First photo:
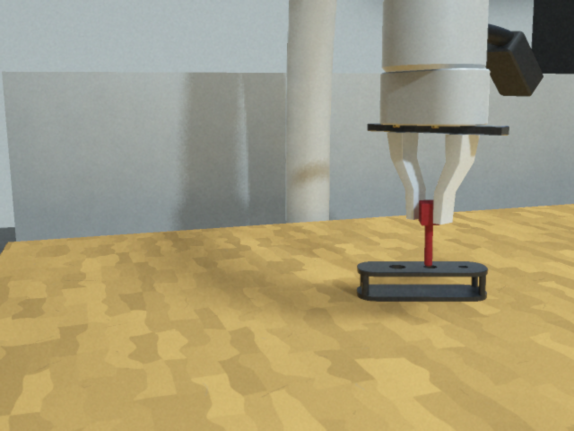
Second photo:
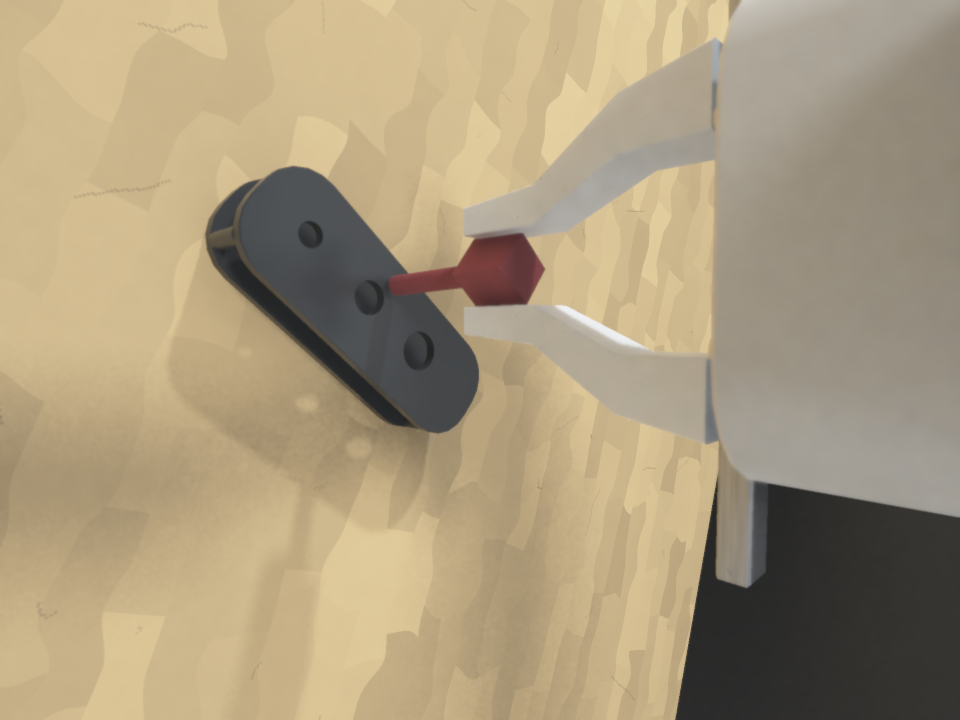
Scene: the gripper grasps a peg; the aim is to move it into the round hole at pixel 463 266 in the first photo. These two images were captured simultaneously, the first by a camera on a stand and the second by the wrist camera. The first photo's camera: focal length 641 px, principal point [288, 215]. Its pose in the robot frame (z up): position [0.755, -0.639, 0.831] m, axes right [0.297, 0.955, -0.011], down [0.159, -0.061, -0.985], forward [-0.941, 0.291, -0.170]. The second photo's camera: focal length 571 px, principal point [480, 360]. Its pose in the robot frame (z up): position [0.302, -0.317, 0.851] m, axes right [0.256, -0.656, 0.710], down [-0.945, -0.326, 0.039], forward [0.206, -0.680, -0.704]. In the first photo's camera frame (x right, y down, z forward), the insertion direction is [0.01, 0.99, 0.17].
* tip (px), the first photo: [428, 265]
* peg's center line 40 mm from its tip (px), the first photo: [429, 212]
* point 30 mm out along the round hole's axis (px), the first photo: [464, 226]
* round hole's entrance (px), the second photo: [310, 234]
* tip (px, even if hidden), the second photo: [394, 285]
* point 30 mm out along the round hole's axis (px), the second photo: [376, 219]
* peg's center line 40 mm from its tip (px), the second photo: [500, 271]
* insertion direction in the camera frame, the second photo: [-0.71, -0.04, 0.70]
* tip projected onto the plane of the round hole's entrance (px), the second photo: [388, 286]
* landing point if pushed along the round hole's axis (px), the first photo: [428, 269]
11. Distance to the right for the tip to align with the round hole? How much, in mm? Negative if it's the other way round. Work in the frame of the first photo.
+25
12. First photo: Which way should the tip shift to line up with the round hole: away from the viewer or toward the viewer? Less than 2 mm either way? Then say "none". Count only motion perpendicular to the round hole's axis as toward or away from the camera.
away
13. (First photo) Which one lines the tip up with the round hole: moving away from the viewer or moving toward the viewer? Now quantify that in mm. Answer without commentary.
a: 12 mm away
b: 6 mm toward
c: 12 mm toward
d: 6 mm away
a
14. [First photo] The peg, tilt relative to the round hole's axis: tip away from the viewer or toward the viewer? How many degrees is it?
away, 4°
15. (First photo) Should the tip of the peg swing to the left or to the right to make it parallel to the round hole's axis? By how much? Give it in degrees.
0°
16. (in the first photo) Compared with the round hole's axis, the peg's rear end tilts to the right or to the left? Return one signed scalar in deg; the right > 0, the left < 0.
0
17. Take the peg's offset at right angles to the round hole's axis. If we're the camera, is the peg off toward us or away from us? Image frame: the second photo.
away from us
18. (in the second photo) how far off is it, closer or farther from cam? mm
farther, 22 mm
